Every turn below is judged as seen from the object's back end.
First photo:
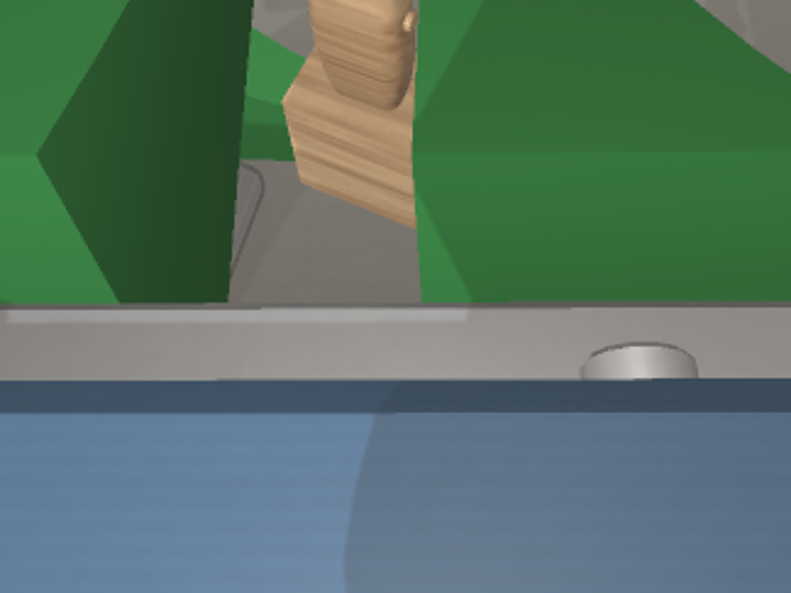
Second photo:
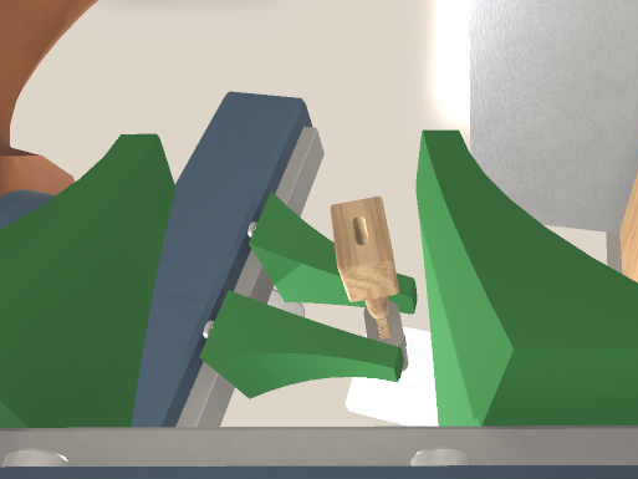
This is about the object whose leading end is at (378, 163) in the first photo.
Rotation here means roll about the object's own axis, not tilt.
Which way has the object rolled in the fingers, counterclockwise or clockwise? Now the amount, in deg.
Clockwise, 23 degrees
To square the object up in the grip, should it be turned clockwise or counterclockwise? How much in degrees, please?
Counterclockwise, 23 degrees
